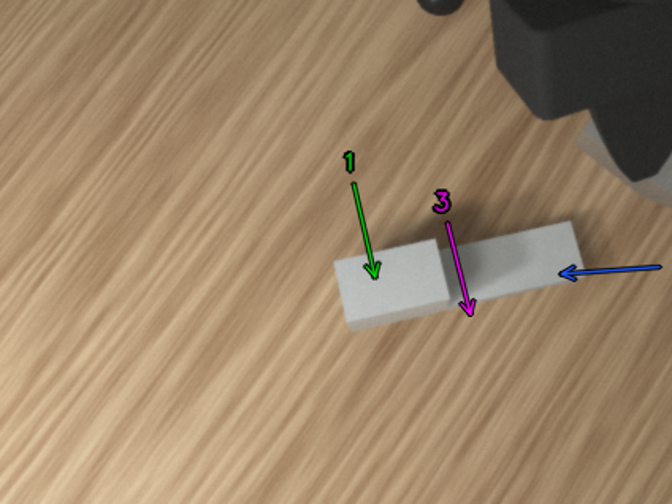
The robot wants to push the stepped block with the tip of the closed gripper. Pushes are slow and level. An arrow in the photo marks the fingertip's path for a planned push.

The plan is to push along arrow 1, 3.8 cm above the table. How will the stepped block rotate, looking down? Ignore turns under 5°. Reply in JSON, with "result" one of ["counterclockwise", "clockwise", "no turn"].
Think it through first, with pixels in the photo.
The push goes from (353, 183) to (375, 276).
In the photo, it goes mostly down.
The center of mass is at (427, 280). Projected to the push's height, it's at (428, 275).
The push's line passes left of the center of mass.
Pushing down, left of the center of mass, turns it counterclockwise.
Answer: {"result": "counterclockwise"}
